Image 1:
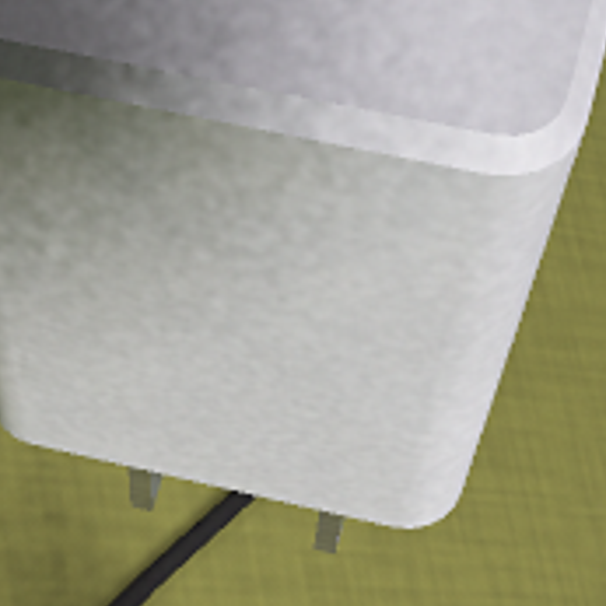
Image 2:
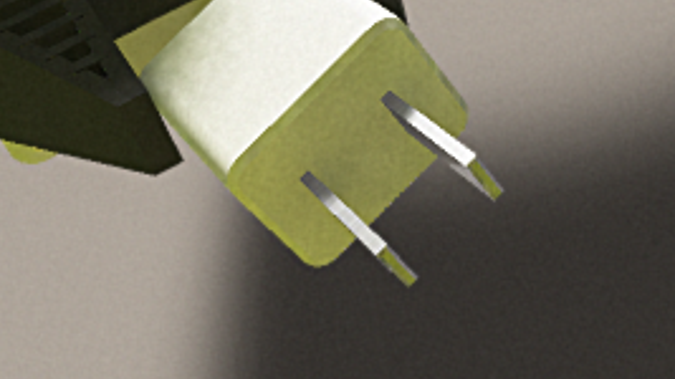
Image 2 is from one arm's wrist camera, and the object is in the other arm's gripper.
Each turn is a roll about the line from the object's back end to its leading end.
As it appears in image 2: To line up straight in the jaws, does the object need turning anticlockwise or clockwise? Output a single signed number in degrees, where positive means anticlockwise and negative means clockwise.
-17
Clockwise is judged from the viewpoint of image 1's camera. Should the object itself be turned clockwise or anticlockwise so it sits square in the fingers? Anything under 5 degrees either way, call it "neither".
anticlockwise
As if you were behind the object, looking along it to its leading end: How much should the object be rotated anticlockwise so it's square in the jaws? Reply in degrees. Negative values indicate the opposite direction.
17
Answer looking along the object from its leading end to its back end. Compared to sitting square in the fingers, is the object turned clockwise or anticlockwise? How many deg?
17 degrees anticlockwise
